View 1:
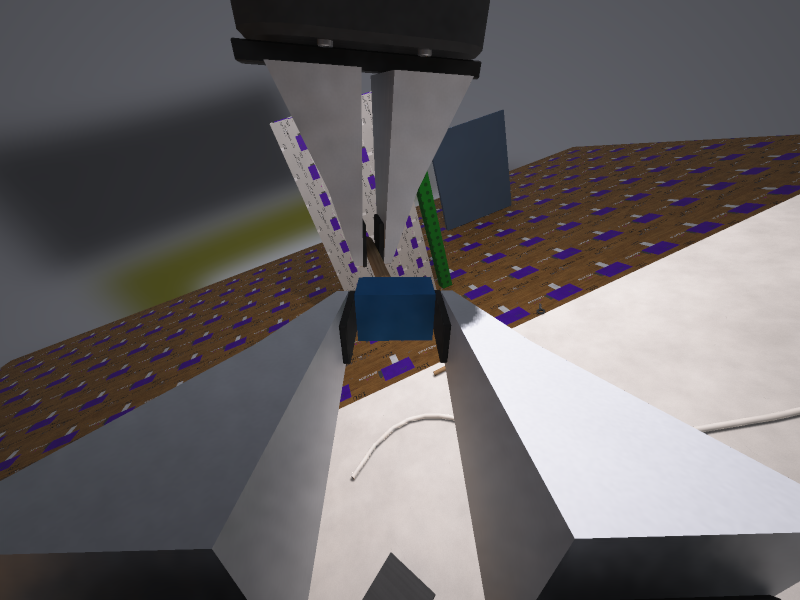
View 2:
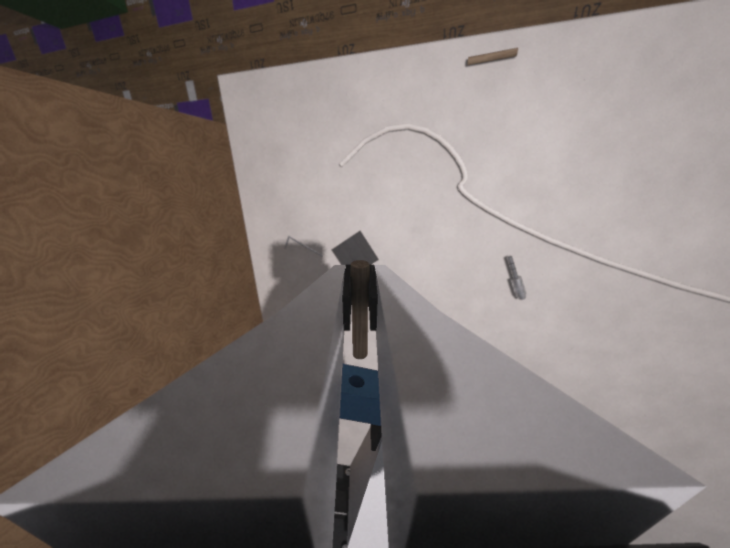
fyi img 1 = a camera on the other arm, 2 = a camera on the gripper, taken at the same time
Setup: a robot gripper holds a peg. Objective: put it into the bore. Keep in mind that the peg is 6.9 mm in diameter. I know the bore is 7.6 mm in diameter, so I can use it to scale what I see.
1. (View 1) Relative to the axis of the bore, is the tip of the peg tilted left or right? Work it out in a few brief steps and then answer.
Tip at (385, 281)
30 mm back along its center line: (372, 253)
If it were straight, that would be at (386, 259)
The difference has a component of 14.1 px left
At about 1.83 px/mm, that's 14.1 / 1.83 = 7.7 mm
Its rear end leans asin(7.7 / 30) = 15° that way, so its tip points right
Final answer: right
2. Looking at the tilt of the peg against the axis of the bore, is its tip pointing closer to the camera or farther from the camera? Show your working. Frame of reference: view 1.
Tip at (385, 281)
30 mm back along its center line: (372, 253)
If it were straight, that would be at (386, 259)
The difference has a component of 5.1 px closer to the camera
At about 1.75 px/mm, that's 5.1 / 1.75 = 2.9 mm
Its rear end leans asin(2.9 / 30) = 6° that way, so its tip points farther from the camera
Final answer: farther
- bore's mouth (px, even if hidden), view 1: (389, 296)
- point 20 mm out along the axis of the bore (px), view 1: (390, 277)
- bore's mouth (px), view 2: (356, 381)
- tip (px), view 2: (360, 353)
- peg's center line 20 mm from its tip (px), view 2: (360, 319)
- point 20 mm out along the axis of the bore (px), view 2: (367, 348)
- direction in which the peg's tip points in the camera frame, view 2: [-0.01, 0.87, 0.50]
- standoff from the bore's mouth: 15.7 mm
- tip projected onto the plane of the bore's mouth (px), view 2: (351, 379)
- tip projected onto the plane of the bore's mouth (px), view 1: (384, 297)
